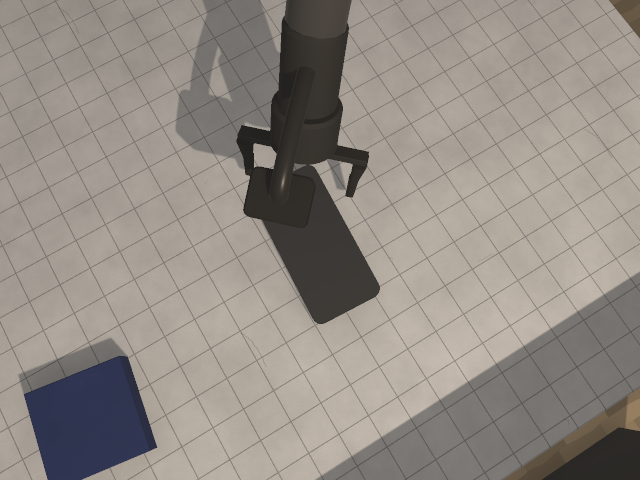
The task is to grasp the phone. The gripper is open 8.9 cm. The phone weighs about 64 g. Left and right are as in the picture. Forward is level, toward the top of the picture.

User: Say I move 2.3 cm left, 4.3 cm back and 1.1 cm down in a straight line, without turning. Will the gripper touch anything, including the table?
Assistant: Yes
